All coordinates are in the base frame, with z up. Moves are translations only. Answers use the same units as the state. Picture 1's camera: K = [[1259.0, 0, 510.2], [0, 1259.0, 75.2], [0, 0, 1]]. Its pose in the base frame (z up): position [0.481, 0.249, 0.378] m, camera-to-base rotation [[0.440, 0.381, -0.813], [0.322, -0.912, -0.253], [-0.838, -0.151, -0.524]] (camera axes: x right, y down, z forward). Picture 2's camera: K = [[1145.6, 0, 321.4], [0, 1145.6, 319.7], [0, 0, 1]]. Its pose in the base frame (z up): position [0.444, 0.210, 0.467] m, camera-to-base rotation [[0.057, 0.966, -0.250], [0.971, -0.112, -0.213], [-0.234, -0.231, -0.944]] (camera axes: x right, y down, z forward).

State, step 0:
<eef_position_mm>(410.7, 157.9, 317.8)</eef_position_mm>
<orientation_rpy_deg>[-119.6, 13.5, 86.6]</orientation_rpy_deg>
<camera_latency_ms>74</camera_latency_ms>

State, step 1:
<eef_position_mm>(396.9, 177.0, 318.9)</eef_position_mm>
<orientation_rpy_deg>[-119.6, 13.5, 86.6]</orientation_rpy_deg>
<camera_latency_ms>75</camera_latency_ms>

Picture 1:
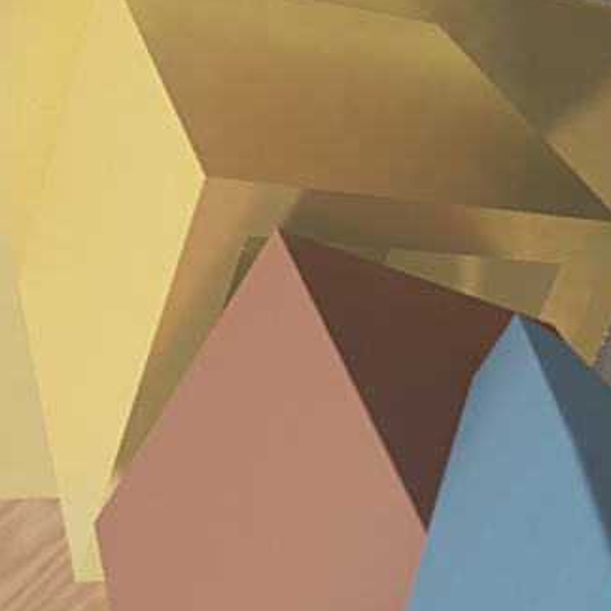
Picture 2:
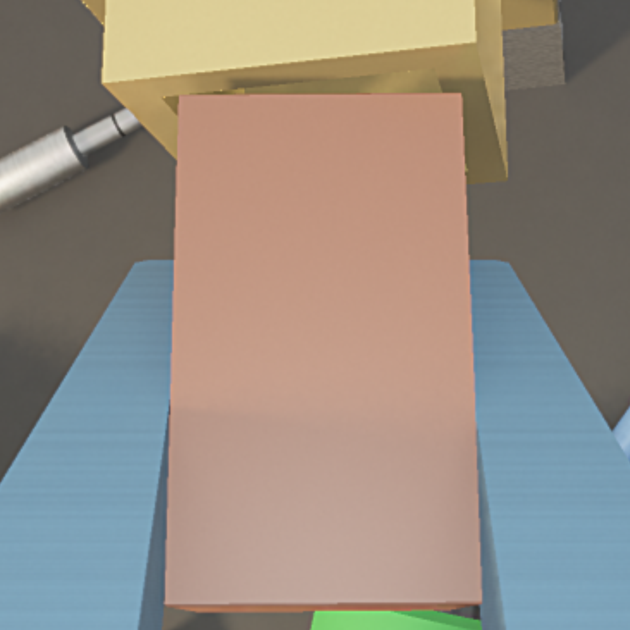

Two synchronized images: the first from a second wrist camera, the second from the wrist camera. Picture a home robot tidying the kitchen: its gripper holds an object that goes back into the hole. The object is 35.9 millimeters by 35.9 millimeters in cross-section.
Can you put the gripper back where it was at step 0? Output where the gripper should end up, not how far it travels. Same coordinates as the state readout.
(410.7, 157.9, 317.8)

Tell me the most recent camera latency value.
75 ms

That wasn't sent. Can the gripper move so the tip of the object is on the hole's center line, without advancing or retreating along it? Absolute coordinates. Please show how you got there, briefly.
Now at (396.9, 177.0, 318.9)
Move by (0.0, -0.2, -4.3)
x: 396.9 + 0.0 = 396.9
y: 177.0 - 0.2 = 176.8
z: 318.9 - 4.3 = 314.6
So: (396.9, 176.8, 314.6)
